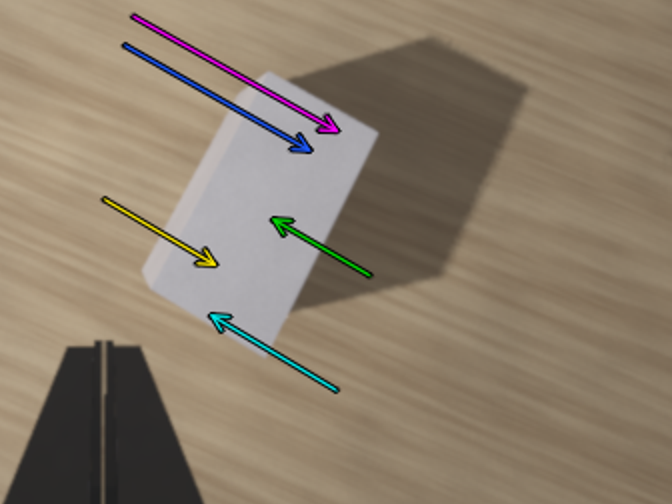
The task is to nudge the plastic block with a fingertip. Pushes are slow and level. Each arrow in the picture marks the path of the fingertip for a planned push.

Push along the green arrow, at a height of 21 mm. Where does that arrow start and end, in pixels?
From (369, 275) to (273, 219)

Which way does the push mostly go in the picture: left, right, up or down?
left

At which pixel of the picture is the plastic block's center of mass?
(250, 207)

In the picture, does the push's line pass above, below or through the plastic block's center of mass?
Through it

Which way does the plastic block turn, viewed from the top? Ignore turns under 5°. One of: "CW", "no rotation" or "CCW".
no rotation
